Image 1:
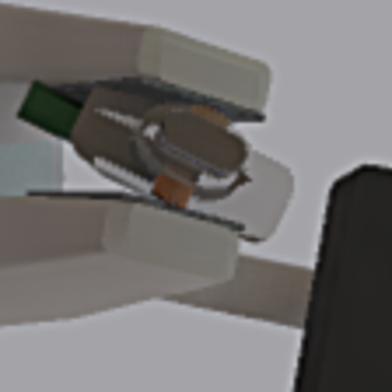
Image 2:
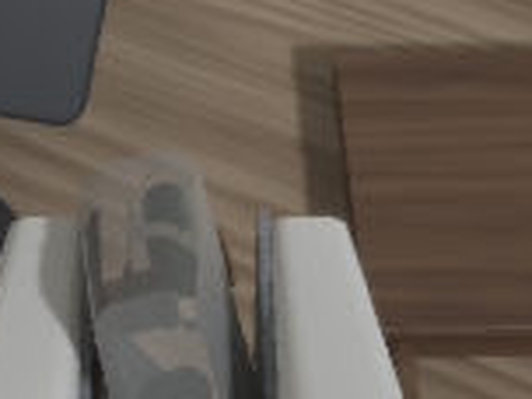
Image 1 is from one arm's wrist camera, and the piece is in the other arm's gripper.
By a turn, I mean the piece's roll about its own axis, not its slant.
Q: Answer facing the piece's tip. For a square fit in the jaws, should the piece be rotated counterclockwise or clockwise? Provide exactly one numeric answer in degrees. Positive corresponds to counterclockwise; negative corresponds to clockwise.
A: 15
